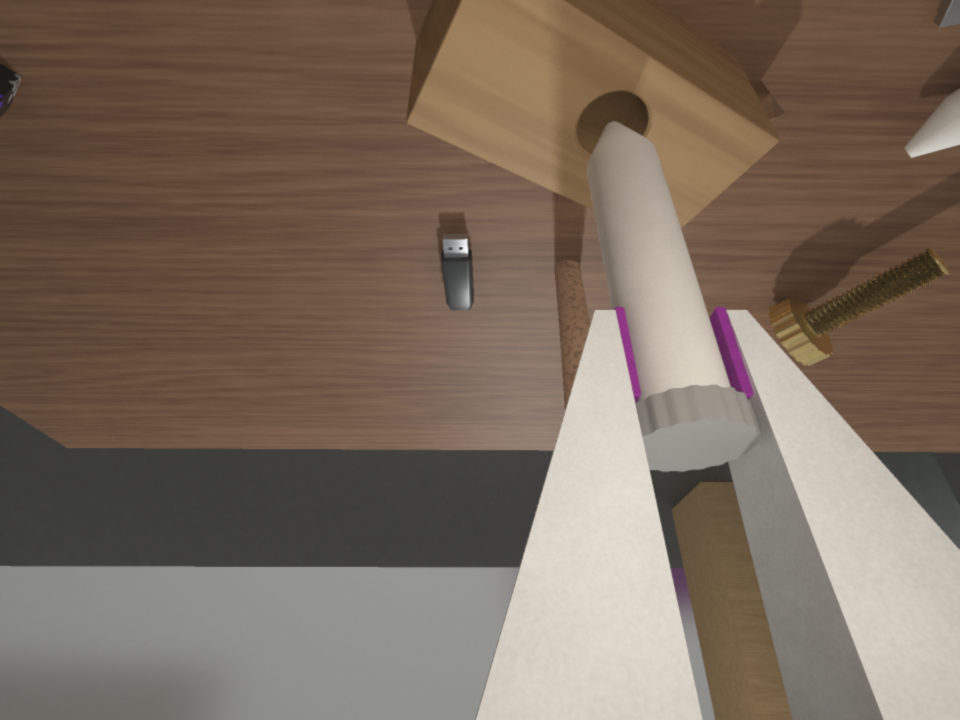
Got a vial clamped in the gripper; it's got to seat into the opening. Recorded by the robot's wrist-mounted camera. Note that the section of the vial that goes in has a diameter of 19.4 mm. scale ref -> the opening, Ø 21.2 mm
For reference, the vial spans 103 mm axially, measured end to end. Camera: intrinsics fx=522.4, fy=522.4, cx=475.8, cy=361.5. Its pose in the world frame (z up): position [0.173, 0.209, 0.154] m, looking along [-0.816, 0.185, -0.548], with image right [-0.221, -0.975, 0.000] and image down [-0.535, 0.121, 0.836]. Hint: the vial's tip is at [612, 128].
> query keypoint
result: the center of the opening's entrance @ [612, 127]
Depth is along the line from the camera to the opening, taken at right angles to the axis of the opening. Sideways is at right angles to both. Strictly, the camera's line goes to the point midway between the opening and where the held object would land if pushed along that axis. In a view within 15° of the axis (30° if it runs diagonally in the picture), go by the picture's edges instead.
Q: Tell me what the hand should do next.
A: It's lined up and straight, so push it straight in.

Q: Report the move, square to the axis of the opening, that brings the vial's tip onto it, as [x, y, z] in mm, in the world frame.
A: [0.3, 0.0, 0.0]

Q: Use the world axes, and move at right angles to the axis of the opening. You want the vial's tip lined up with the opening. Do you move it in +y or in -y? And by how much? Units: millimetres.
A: 0.0 mm

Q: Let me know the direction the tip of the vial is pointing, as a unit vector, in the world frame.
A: [0.00, 0.00, -1.00]

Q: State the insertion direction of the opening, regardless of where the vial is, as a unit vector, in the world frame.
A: [0.00, 0.00, -1.00]
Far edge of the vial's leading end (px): [614, 135]
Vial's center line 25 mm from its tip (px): [625, 182]
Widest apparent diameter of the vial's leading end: 17 px
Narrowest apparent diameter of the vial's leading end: 14 px
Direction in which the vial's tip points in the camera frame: [0.00, -0.84, 0.55]
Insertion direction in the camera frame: [0.00, -0.84, 0.55]
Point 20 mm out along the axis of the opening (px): [622, 169]

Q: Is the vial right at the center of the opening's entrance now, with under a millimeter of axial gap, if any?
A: Yes
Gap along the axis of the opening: 0.2 mm
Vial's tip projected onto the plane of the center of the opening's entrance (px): [612, 128]
